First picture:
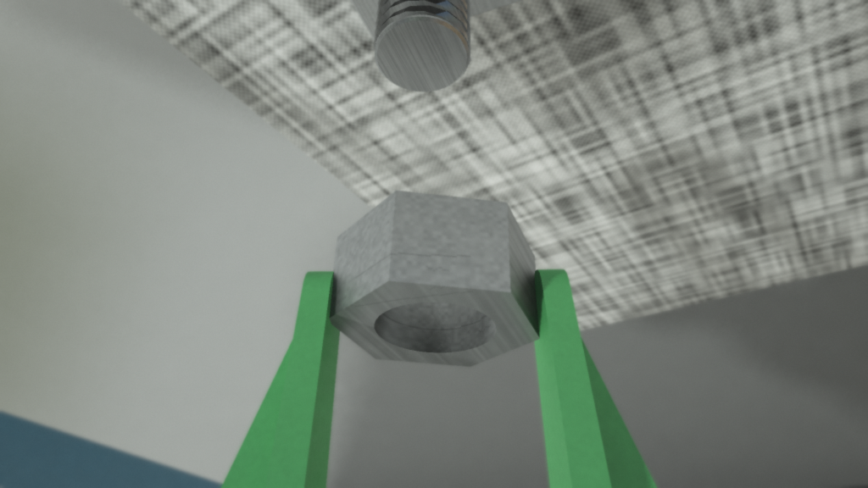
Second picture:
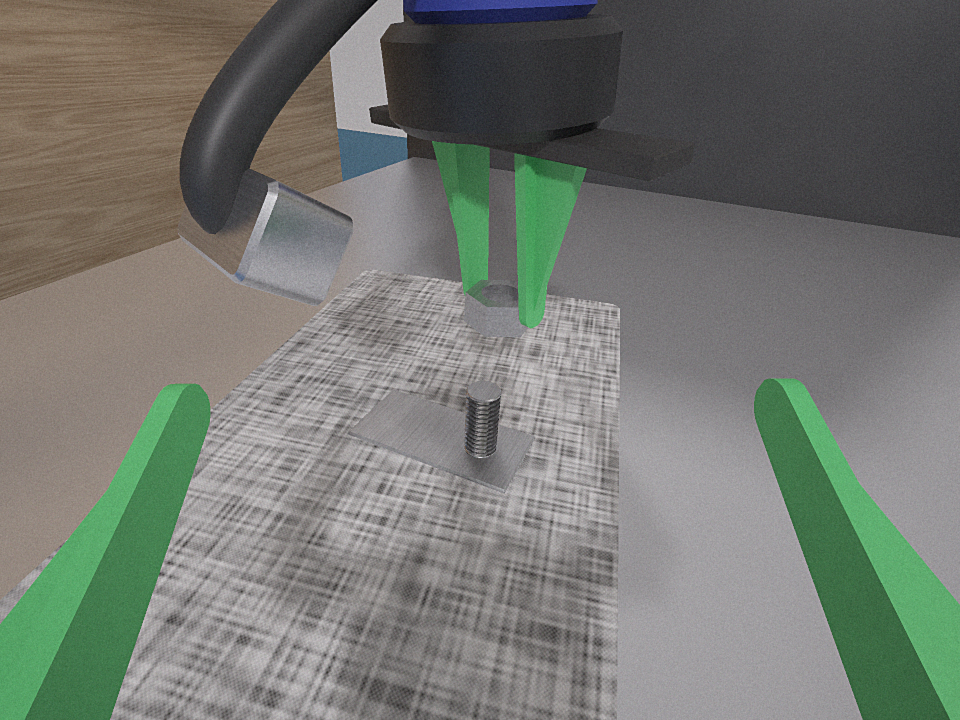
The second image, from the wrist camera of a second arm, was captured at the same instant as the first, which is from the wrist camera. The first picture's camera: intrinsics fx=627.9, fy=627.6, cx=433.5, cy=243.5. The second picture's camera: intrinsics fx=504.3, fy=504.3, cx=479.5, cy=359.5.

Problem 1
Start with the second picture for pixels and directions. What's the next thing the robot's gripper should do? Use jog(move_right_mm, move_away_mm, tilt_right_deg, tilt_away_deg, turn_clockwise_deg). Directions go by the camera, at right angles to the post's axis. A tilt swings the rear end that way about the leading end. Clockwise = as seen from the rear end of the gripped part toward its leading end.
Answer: jog(-4.3, -9.1, -1, 0, 0)
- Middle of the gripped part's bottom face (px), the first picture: (437, 245)
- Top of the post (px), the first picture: (421, 58)
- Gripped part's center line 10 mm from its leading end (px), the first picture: (435, 305)
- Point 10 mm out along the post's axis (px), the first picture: (419, 102)
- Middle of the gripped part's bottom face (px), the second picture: (498, 322)
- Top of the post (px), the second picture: (483, 390)
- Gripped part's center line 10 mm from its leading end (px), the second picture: (500, 300)
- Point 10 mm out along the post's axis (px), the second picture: (485, 371)
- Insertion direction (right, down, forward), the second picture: [-0.05, 0.84, 0.55]
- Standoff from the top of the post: 29.6 mm
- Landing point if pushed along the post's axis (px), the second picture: (494, 378)
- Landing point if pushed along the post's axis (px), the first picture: (440, 102)

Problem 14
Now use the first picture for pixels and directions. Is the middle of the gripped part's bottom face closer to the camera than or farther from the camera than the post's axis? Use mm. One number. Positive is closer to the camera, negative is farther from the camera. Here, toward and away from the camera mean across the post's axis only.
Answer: -9.5

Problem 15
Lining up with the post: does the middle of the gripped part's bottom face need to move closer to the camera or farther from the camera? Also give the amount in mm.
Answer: Closer, 9.5 mm
